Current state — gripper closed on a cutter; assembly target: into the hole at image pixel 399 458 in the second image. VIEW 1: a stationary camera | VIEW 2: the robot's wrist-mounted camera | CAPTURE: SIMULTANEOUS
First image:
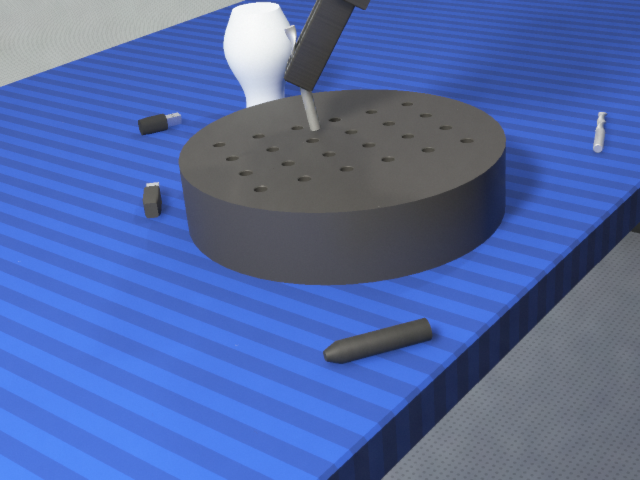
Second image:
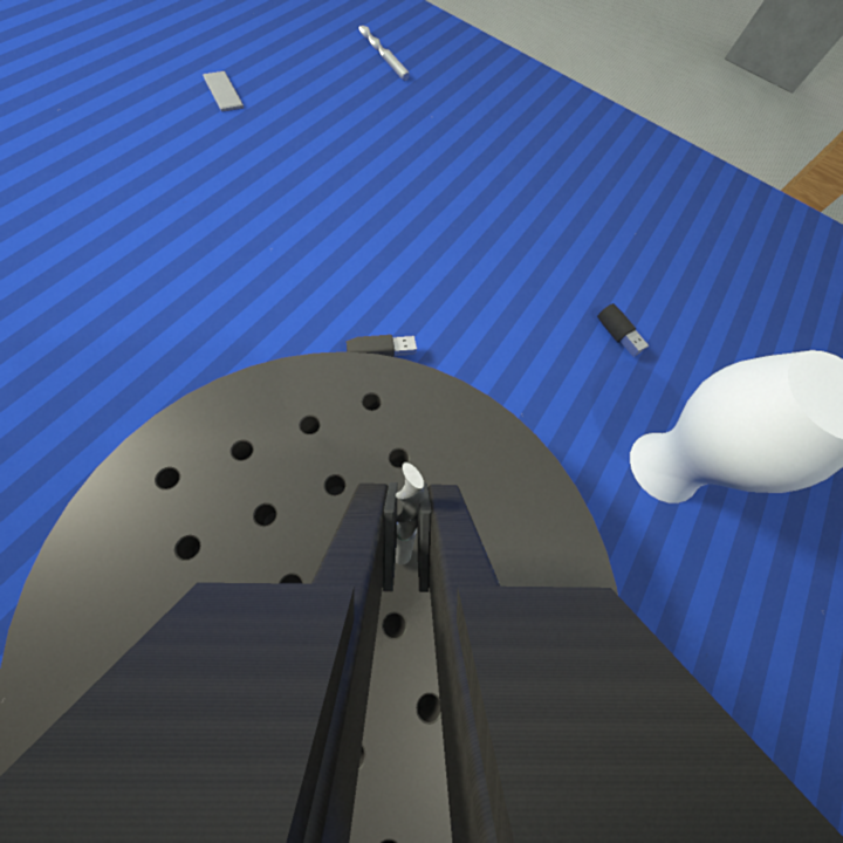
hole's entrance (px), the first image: (258, 136)
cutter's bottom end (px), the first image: (315, 129)
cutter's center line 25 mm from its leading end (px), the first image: (306, 92)
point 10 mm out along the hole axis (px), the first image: (257, 120)
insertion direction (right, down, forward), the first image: [0.08, 0.89, 0.45]
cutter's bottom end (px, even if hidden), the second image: (401, 555)
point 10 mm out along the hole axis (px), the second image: (401, 449)
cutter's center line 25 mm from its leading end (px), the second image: (404, 534)
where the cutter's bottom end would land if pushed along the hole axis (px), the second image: (400, 555)
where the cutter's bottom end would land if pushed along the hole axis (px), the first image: (316, 132)
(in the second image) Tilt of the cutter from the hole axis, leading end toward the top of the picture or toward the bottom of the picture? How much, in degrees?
9° down
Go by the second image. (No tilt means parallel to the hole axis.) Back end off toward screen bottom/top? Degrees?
Toward screen top, 9°
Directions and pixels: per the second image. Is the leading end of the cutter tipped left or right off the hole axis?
right
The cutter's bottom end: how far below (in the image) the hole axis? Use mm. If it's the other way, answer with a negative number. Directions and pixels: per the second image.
36.0
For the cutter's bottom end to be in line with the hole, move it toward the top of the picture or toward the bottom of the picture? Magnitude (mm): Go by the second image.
36.0 mm up
